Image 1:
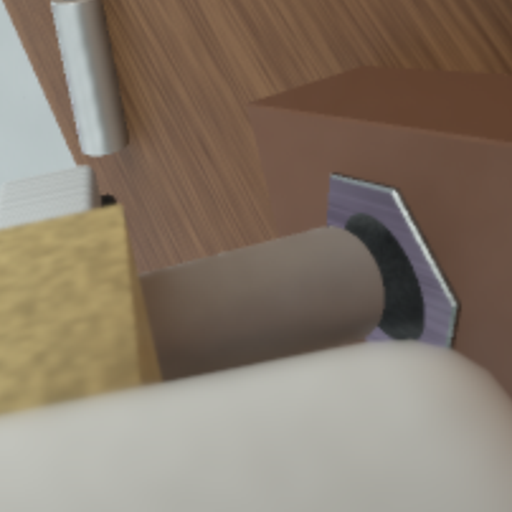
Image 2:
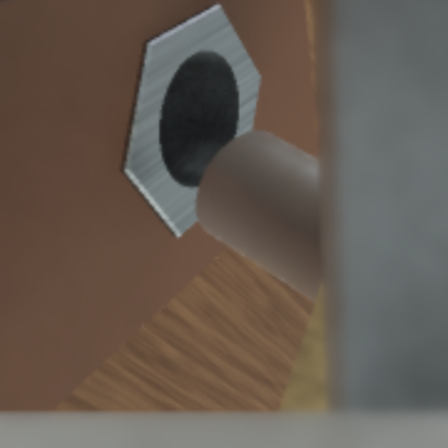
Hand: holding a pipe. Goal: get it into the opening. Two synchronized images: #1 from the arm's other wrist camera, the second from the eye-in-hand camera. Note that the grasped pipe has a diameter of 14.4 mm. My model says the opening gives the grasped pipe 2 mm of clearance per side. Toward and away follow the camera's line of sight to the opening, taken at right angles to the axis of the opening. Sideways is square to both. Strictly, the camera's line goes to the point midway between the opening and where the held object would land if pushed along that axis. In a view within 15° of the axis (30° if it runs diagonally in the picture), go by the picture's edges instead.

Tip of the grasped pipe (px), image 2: [241, 183]
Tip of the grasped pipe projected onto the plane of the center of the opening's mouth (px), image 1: [405, 257]
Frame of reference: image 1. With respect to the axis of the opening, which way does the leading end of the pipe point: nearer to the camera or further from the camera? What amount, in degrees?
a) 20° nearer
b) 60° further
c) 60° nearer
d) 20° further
d
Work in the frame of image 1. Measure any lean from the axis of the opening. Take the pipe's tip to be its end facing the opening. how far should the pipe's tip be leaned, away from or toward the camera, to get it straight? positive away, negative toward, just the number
-20°
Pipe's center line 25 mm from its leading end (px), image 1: [186, 329]
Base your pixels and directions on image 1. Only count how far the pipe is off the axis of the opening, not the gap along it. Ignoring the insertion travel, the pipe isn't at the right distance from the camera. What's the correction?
Move it farther from the camera.
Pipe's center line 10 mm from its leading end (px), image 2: [297, 216]
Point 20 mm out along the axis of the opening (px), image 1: [252, 328]
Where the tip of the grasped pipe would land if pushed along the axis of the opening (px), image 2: [174, 173]
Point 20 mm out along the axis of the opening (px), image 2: [335, 134]
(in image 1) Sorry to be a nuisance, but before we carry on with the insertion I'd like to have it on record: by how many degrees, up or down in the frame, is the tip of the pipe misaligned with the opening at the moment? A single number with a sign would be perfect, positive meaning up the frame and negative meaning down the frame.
-3°
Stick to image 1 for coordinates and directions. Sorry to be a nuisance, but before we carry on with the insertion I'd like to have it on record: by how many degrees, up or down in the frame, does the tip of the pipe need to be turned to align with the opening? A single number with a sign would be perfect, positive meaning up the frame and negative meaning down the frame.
+3°
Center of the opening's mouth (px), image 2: [201, 118]
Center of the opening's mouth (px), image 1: [381, 278]
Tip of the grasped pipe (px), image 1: [338, 283]
